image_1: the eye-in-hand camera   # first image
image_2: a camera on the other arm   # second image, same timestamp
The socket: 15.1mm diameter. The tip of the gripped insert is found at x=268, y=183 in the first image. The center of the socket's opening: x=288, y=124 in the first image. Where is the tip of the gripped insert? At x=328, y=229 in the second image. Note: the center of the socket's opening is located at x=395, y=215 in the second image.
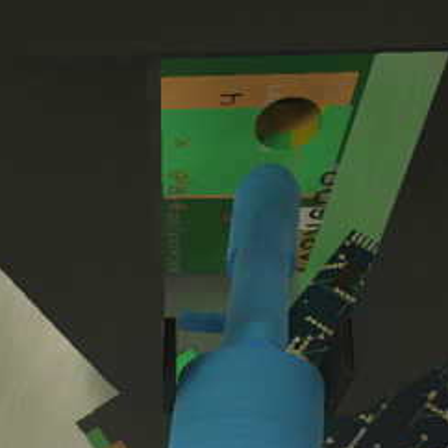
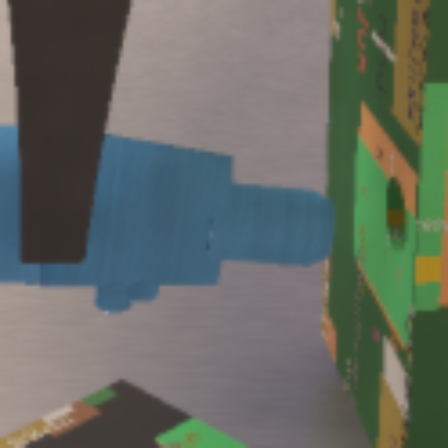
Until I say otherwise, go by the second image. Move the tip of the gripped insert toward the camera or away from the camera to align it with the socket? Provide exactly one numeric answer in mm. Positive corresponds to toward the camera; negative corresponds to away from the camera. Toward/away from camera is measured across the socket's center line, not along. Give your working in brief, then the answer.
The second image: tip at x=328, y=229, socket at x=395, y=215
The first image: tip at x=268, y=183, socket at x=288, y=124
Let g be the gap along the axis, d the offset away from the second image's camera, and s the offset downward in the second image
s ≈ 1.8 mm
In the second image it looks 13.1 mm out along the axis: 0.97 g + 0.26 d = 13.1
In the first image it looks -4.5 mm across the axis (right is positive): -0.97 d + 0.26 s = -4.5
Solving: g = 12.1 mm, d = 5.1 mm
Answer: +5.1

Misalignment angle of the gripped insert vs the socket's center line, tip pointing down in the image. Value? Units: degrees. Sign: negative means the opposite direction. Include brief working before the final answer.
Tip at x=328, y=229
50 mm back along its center line: x=65, y=208
If it were straight, that would be at x=64, y=249
The difference has a component of 40.9 px up in the image
At about 5.43 px/mm, that's 40.9 / 5.43 = 7.5 mm
Its back end leans asin(7.5 / 50) = 9° that way, so its tip points down in the image
Answer: +9

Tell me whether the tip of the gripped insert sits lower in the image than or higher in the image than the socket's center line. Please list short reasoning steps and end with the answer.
Tip at x=328, y=229, socket at x=395, y=215
Gap along the axis ≈ 12.2 mm
Pushed straight in, it lands at x=389, y=225
Its miss has a component of 9.2 px down in the image
Scale that way ≈ 5.2 px/mm
Offset = 9.2 / 5.2 = 1.8 mm
Answer: lower

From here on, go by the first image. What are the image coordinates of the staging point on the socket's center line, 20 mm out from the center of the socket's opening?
x=289, y=201

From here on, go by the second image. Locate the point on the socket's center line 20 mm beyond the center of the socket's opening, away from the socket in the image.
x=293, y=222

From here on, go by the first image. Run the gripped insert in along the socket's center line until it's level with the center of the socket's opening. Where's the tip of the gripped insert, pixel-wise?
x=268, y=138

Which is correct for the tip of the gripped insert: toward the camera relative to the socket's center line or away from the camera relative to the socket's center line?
away

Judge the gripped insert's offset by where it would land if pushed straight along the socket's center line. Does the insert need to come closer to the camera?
Yes.
